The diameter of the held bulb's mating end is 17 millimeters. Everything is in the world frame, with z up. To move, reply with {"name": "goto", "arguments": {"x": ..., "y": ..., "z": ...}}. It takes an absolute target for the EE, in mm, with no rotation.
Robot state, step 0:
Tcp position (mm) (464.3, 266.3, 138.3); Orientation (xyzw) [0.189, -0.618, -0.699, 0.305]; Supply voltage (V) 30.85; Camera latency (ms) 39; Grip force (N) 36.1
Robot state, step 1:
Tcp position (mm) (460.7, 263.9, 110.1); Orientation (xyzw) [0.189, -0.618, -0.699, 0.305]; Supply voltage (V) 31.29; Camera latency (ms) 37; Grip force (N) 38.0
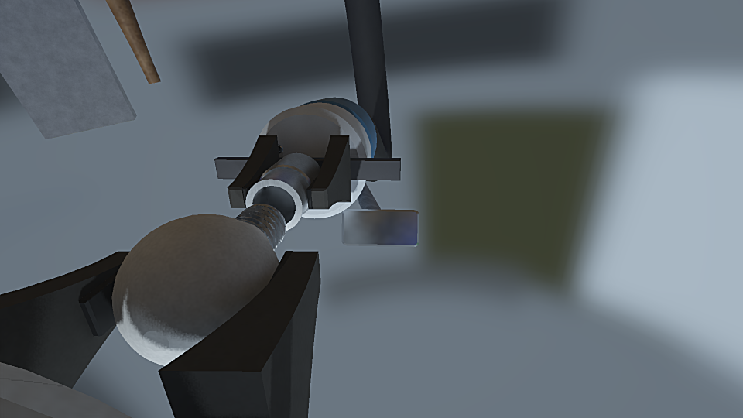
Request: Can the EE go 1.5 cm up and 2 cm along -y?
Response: {"name": "goto", "arguments": {"x": 460.7, "y": 243.9, "z": 125.1}}

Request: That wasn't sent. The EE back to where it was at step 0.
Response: {"name": "goto", "arguments": {"x": 464.3, "y": 266.3, "z": 138.3}}
